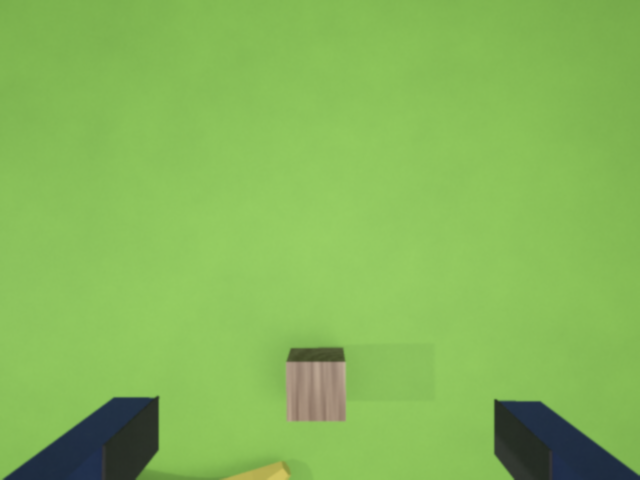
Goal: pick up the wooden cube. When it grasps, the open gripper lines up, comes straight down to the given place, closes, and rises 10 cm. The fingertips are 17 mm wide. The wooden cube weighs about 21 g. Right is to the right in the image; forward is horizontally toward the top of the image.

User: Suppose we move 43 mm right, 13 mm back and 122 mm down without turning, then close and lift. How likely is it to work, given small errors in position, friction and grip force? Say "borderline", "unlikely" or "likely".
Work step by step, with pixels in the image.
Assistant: Open fingertips: [309, 361] and [489, 363]
Their height above the table: 16 mm
Way in: a finger hits the wooden cube at [307, 385].
Answer: unlikely

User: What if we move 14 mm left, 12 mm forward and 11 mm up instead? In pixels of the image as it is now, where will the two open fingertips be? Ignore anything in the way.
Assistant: [98, 398] and [460, 401]
